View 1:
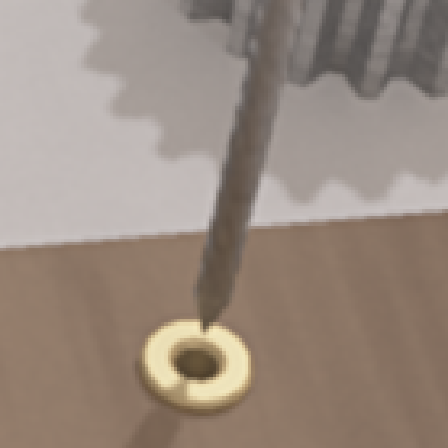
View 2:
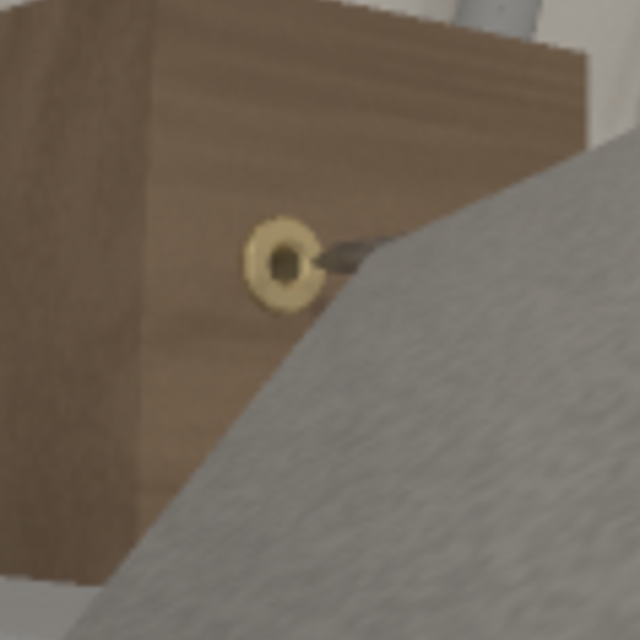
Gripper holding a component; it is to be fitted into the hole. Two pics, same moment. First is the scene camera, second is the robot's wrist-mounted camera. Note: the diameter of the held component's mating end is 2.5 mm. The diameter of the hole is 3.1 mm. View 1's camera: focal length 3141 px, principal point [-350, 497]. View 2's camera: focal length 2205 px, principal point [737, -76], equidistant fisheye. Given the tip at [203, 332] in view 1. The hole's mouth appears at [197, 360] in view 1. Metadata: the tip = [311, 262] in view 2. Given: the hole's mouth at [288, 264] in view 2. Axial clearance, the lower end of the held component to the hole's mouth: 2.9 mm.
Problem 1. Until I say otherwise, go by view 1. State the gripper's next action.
It's lined up and straight, so push it straight in.
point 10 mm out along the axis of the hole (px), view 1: [220, 261]
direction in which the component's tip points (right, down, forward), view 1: [-0.02, 0.62, 0.79]
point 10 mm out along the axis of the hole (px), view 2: [368, 255]
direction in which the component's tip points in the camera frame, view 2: [-0.74, 0.18, 0.64]
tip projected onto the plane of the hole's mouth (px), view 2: [289, 264]
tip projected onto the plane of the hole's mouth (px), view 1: [197, 360]
